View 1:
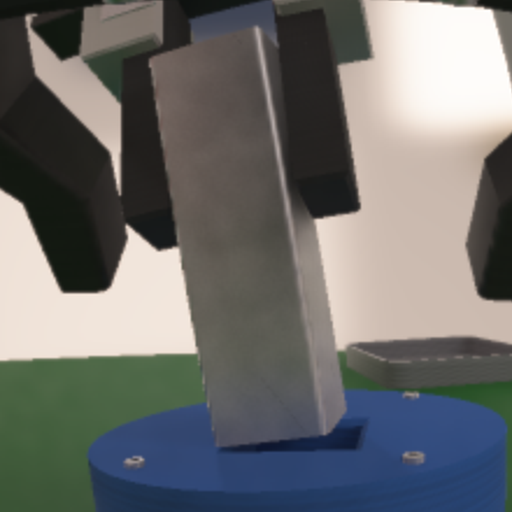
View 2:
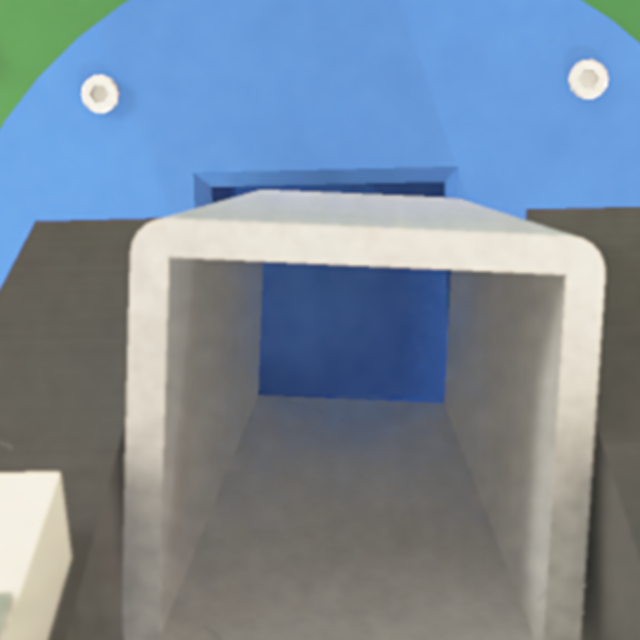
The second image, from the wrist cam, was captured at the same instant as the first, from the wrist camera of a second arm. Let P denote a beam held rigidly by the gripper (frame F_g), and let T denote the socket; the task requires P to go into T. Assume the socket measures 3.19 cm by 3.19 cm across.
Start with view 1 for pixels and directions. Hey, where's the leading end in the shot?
(284, 427)
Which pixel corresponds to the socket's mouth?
(298, 433)
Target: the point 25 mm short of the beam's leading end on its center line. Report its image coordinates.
(267, 334)
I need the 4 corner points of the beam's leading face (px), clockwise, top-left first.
(212, 448), (248, 421), (347, 408), (328, 434)
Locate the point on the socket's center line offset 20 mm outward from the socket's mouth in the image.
(293, 359)
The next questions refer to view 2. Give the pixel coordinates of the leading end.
(355, 306)
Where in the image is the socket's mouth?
(328, 302)
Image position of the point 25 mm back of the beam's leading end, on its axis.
(355, 327)
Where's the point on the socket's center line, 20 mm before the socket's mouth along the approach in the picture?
(308, 319)
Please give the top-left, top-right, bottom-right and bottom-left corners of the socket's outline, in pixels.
(208, 187), (444, 181), (447, 418), (216, 419)
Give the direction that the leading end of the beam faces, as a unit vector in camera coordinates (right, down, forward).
[0.00, -0.13, 0.99]
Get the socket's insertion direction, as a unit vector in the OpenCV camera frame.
[0.11, -0.13, 0.99]
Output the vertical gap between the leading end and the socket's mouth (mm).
2
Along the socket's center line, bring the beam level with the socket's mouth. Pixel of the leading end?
(356, 305)
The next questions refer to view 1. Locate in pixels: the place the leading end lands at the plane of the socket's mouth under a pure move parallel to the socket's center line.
(284, 434)
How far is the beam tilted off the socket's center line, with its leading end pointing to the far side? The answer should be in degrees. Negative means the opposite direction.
-1
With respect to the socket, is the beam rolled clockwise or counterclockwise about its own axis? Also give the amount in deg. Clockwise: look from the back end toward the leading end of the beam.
4 degrees clockwise
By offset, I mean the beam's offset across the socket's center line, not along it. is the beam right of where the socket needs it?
no
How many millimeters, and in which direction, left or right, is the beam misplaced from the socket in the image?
4 mm, left
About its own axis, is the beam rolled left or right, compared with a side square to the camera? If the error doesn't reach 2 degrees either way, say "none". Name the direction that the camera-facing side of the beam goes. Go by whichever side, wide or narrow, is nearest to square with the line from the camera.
Left
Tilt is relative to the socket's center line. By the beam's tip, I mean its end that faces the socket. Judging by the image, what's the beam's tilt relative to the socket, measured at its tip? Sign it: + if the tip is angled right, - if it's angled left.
6°
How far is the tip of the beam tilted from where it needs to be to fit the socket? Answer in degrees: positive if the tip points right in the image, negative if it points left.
+6°
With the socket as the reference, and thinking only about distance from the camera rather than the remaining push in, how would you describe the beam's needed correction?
Closer to the camera
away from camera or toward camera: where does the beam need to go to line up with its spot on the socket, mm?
toward camera, 1 mm
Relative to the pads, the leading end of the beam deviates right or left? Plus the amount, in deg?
0 degrees
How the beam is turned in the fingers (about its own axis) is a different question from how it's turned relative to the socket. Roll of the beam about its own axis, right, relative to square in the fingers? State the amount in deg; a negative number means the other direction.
-4
